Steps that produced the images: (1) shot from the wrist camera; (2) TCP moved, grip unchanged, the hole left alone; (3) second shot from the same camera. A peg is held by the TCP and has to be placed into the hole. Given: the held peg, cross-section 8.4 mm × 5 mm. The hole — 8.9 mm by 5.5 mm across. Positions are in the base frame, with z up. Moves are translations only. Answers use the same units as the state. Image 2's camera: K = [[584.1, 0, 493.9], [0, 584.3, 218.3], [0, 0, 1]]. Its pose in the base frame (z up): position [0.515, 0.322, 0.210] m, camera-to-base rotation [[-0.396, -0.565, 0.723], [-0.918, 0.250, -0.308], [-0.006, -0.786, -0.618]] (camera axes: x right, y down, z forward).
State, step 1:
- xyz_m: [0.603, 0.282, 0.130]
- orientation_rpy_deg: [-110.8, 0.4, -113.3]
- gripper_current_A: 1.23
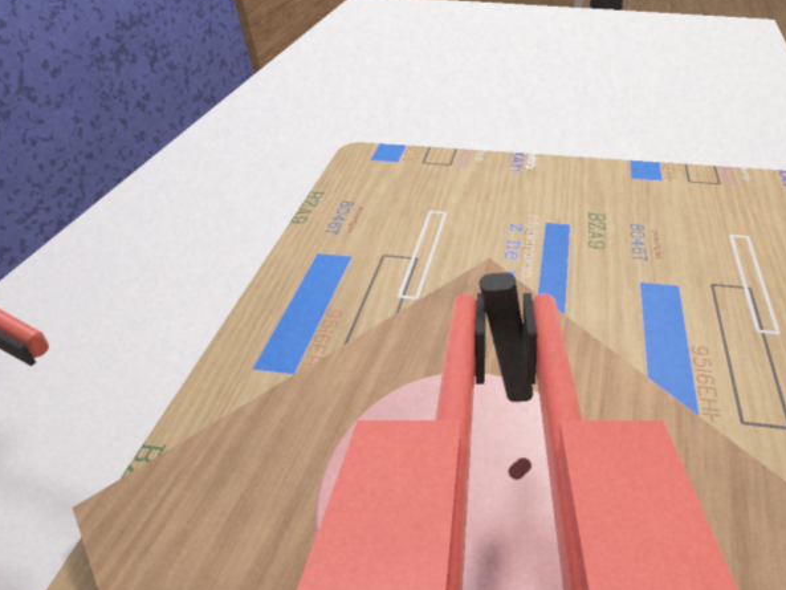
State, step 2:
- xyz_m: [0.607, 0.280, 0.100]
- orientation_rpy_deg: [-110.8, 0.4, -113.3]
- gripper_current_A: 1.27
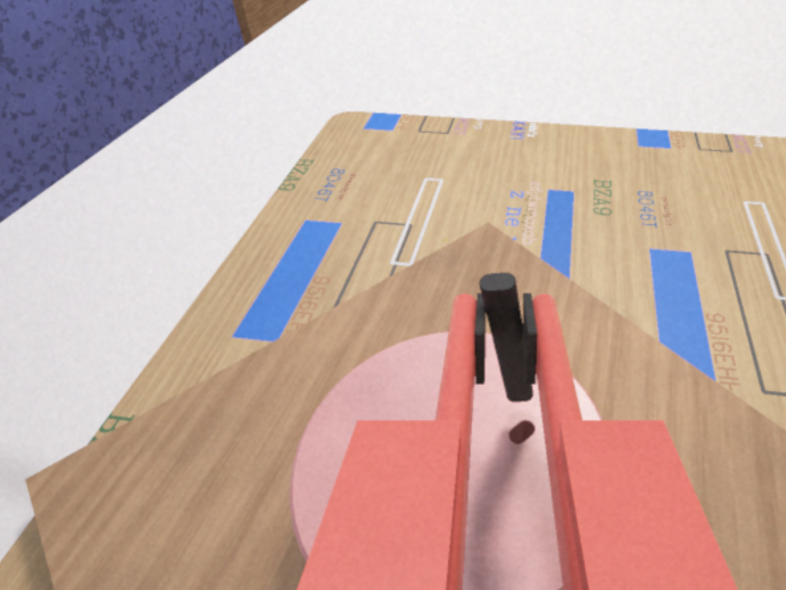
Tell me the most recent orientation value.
[-110.8, 0.4, -113.3]
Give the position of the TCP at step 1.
[0.603, 0.282, 0.130]
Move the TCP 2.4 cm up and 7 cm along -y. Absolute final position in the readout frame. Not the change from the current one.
[0.607, 0.210, 0.124]
